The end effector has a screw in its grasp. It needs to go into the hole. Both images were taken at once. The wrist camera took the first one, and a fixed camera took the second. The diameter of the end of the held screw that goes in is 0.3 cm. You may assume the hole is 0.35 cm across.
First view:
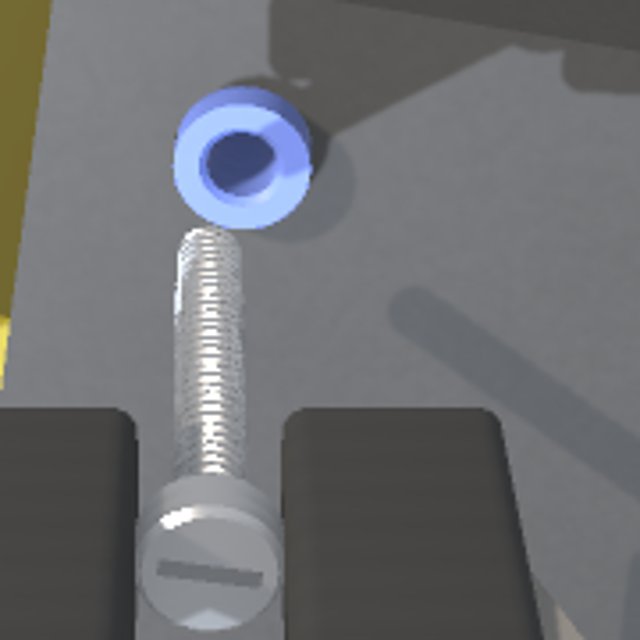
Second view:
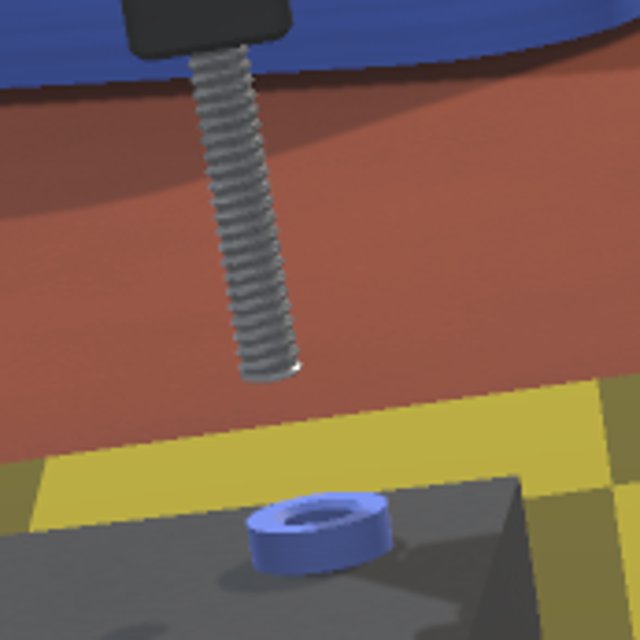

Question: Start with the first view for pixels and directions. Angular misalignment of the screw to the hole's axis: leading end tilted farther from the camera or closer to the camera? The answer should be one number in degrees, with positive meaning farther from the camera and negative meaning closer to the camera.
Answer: -1
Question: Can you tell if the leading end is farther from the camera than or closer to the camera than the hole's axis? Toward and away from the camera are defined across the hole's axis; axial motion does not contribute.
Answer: farther
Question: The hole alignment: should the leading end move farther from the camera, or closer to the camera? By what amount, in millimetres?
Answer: closer, 1.3 mm
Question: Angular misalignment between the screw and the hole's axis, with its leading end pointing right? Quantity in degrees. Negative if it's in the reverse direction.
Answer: -3
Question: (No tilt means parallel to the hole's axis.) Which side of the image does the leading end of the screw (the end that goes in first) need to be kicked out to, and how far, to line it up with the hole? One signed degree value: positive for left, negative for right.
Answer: -3°
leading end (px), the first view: (209, 252)
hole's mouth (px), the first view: (241, 167)
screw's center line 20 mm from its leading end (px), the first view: (209, 503)
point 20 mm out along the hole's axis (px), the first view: (219, 382)
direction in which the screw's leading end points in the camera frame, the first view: [0.00, -0.47, 0.88]
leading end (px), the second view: (271, 374)
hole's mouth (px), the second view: (316, 511)
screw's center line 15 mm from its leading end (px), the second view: (219, 67)
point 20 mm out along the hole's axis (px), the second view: (255, 97)
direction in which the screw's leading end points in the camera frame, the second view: [0.13, 0.96, 0.24]
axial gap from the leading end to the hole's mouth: 6.6 mm
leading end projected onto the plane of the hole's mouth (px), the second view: (291, 509)
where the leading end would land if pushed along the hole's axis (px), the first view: (217, 188)
